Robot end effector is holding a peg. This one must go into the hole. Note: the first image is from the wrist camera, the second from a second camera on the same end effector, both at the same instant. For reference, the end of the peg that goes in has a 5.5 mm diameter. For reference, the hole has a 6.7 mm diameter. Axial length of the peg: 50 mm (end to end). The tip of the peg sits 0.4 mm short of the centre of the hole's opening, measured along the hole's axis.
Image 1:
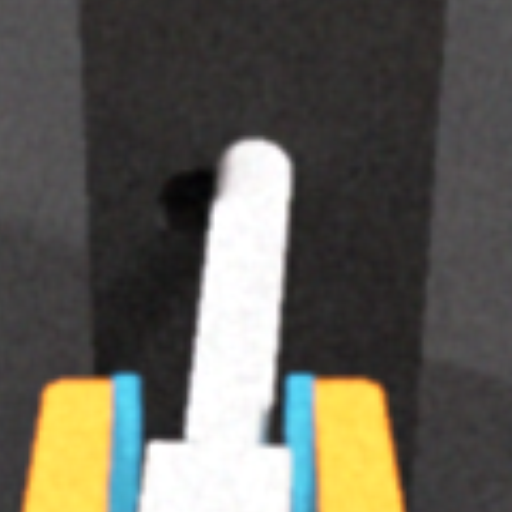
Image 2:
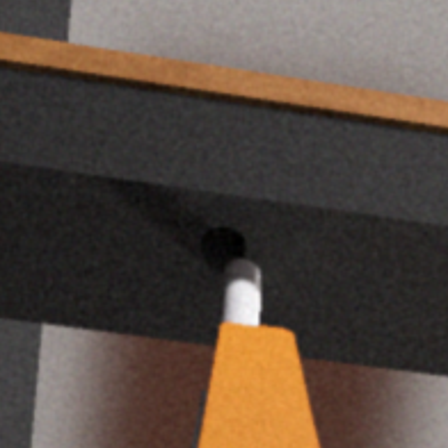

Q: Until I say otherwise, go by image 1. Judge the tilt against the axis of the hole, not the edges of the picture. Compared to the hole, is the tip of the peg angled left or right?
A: Right.
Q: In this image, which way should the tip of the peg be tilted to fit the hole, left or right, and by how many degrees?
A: Left, 4 degrees
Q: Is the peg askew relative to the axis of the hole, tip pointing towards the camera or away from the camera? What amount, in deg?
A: towards, 2 degrees
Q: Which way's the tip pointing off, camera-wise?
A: Toward the camera.
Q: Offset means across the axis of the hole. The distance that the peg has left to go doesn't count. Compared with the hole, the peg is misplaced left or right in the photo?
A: Right
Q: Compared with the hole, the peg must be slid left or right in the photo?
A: Left
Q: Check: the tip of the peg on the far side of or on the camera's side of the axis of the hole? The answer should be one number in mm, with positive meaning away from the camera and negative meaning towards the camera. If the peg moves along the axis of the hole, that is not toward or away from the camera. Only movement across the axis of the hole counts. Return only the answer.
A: -3.6
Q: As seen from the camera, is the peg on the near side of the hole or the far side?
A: near
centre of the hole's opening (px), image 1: (199, 205)
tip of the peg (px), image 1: (254, 170)
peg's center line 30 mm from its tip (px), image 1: (228, 427)
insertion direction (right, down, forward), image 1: [0.00, -0.64, 0.77]
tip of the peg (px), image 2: (241, 275)
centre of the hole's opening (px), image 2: (222, 246)
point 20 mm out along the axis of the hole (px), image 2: (220, 329)
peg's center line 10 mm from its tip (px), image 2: (239, 310)
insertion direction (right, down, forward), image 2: [0.00, -0.64, 0.77]
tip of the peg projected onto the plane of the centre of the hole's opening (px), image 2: (241, 273)
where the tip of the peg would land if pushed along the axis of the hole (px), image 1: (254, 168)
